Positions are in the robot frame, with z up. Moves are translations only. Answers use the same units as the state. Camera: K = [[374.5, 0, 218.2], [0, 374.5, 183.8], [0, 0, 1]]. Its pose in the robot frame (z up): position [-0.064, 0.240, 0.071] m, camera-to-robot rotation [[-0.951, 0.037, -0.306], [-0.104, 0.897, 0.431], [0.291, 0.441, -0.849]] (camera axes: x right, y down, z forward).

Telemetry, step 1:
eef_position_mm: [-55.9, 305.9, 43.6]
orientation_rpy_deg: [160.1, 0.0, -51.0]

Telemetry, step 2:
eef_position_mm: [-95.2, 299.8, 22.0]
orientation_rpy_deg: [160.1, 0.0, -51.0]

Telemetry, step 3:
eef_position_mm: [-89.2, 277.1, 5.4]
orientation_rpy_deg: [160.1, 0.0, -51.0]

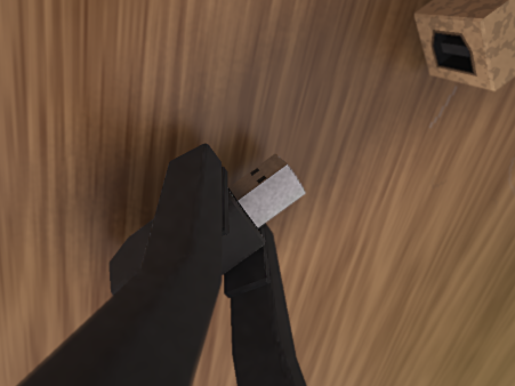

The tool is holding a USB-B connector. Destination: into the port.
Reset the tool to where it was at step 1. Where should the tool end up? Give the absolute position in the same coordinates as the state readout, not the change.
[-55.9, 305.9, 43.6]
